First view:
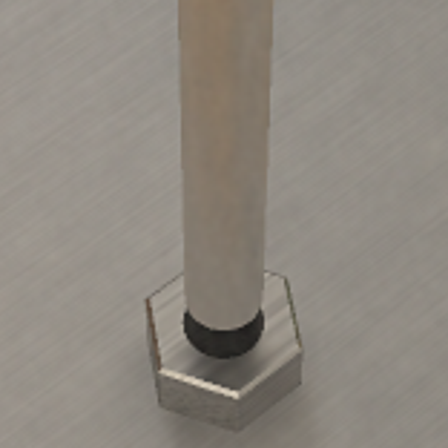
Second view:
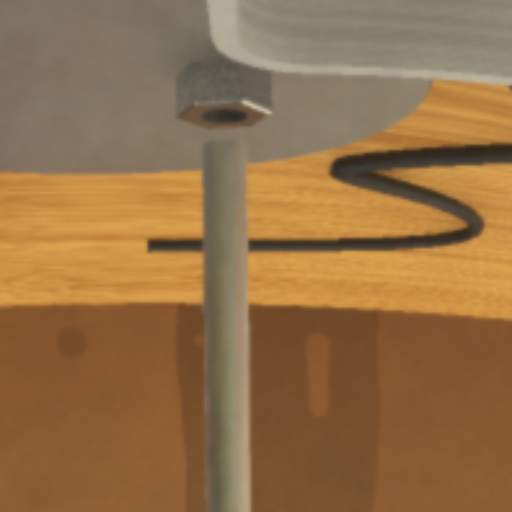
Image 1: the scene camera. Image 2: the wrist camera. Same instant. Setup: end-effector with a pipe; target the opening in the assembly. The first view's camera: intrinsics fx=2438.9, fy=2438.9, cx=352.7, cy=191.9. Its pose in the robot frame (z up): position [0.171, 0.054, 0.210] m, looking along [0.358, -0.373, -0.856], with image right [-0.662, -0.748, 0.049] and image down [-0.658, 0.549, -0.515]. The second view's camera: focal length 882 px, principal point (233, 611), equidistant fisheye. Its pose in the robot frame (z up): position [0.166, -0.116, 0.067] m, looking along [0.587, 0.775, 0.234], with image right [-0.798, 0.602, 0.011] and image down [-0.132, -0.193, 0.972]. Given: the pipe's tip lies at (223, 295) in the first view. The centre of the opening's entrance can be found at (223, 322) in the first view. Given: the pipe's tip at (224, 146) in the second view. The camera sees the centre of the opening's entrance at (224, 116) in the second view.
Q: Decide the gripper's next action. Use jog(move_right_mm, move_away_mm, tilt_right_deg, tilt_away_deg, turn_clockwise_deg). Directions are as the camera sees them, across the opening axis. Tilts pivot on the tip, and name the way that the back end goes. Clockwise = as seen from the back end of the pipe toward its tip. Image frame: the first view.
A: jog(0.0, 0.0, 0, 0, 0)
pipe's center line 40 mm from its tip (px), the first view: (225, 26)
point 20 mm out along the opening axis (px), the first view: (224, 205)
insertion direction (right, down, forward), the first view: [-0.05, 0.51, 0.86]
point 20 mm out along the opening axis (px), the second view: (225, 240)
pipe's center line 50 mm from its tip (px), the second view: (228, 469)
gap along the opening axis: 5 mm
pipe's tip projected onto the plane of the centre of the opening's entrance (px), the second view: (224, 116)
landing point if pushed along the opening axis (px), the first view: (223, 322)
